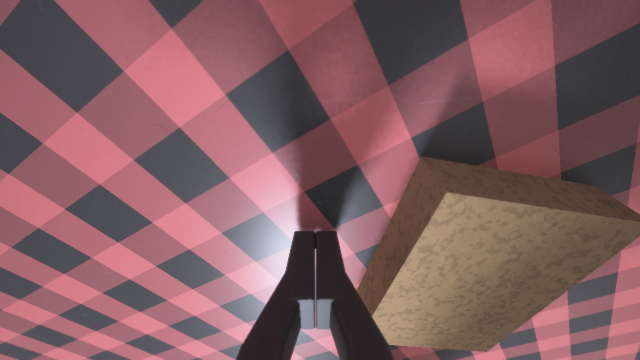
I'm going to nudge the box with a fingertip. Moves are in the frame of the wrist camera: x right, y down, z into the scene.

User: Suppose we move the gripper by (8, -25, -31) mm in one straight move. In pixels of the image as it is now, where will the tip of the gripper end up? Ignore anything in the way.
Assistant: (336, 202)

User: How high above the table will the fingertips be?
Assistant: 21 mm

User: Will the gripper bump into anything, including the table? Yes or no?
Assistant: No

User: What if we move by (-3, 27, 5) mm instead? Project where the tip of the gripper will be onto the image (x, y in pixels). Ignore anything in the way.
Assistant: (309, 296)

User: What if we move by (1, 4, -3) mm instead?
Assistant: (317, 256)

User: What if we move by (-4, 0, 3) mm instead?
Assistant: (306, 245)
